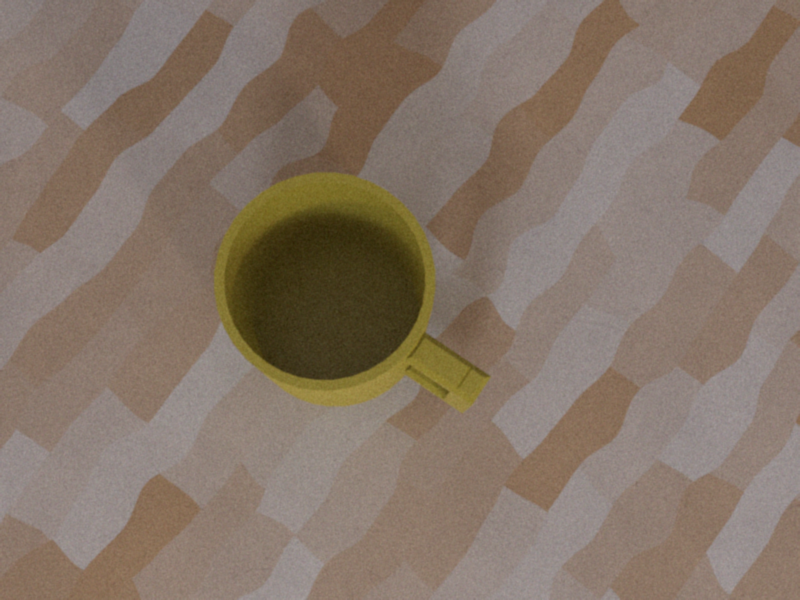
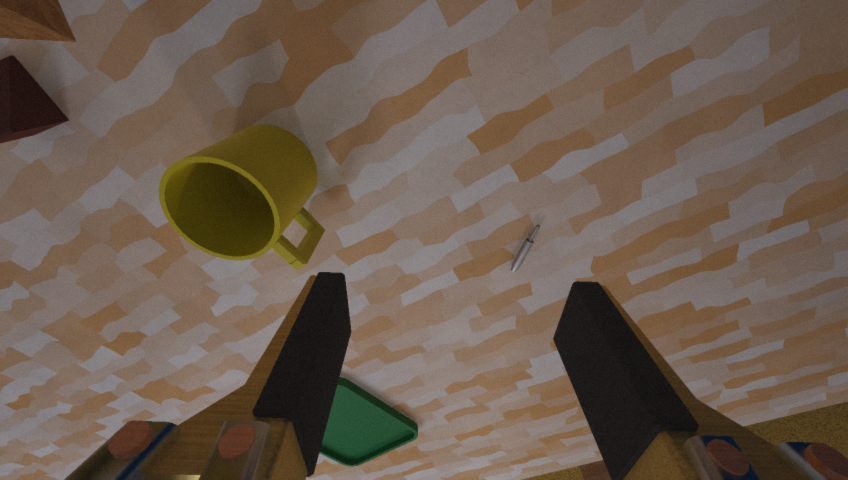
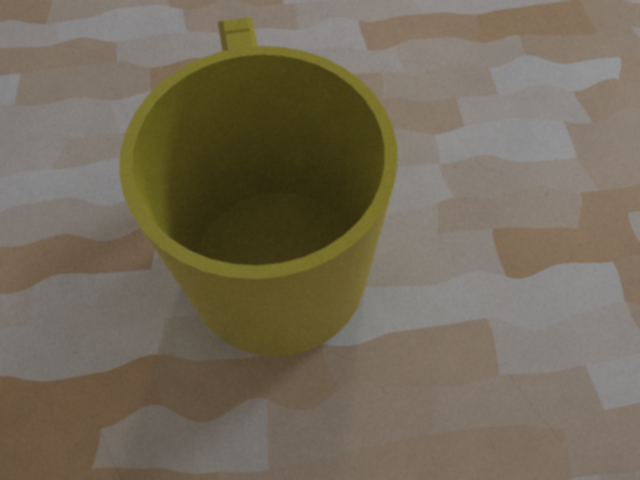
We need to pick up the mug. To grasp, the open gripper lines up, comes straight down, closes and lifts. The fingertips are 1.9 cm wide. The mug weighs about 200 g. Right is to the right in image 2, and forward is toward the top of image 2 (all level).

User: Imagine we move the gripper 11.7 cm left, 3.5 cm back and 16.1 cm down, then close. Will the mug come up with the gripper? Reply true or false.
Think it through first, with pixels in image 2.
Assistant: Open fingertips: [244, 189] and [321, 192]
Their height above the table: 4.7 cm
Way in: clear.
The fingers overlap it by 3.9 cm from their tips.
Width at the pads: 0.5 cm
Once gripped, the pads press on it about 10° from head-on.
Weight: about 200 g
Center of mass: [261, 190], 3.2 cm horizontally from the middle of where it's gripped
The pads can hold that.
Answer: true

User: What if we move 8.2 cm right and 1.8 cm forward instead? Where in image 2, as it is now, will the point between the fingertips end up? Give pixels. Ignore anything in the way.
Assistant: [799, 253]

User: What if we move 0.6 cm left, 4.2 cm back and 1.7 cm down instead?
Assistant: [431, 358]

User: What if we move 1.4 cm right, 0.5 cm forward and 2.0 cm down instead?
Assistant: [497, 252]

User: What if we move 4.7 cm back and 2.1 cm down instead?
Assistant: [445, 357]

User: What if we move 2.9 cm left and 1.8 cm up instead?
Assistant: [333, 362]

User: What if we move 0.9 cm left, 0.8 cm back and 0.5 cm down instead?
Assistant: [423, 315]

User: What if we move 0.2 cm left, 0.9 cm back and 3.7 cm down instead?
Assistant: [441, 257]

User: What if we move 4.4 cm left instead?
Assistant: [294, 306]
